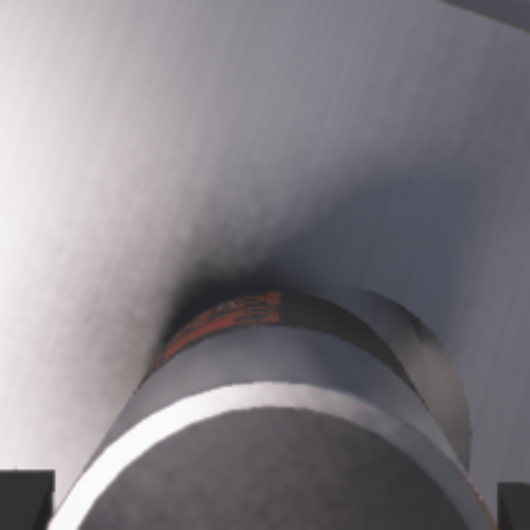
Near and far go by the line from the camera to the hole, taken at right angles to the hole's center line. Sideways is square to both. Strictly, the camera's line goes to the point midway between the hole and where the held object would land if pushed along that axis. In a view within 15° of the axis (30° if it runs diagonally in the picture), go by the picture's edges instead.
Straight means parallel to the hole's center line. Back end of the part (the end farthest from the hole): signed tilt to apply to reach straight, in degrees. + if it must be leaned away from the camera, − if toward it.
8°

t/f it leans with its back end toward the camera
true

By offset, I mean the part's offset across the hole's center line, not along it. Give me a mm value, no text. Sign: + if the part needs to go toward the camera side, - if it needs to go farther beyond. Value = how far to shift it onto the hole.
-3.6

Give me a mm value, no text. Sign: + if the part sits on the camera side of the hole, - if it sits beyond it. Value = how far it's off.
3.6

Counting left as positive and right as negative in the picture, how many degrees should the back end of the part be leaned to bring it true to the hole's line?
-4°

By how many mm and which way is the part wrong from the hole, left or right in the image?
5.4 mm left

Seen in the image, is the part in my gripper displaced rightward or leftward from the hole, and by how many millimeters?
Leftward, 5.4 mm
